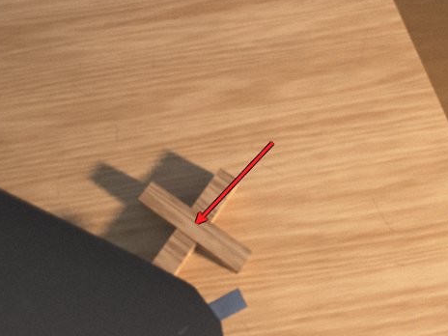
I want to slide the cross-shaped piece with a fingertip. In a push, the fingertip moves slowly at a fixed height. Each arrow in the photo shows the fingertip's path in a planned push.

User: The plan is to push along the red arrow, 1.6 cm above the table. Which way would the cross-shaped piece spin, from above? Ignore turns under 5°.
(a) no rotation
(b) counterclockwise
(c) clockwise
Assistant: a
